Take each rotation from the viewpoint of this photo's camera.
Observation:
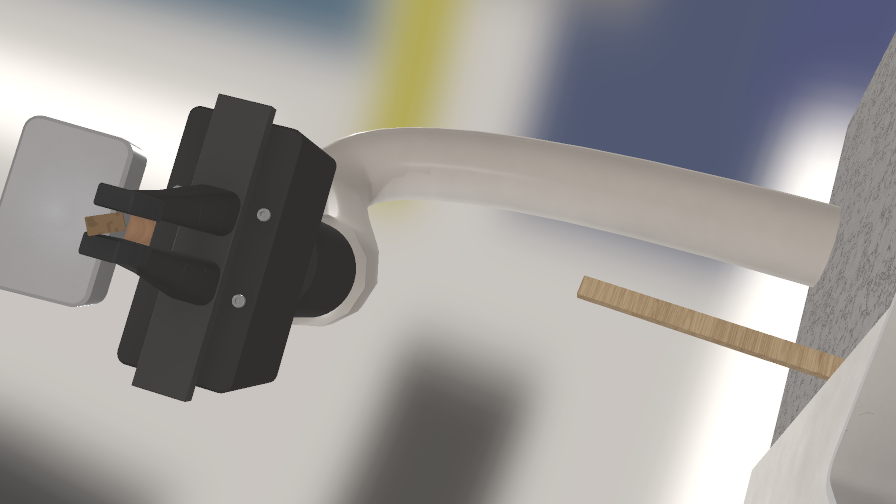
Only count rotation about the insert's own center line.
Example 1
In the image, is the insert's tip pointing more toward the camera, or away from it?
toward
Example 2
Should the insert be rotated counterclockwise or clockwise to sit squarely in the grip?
clockwise
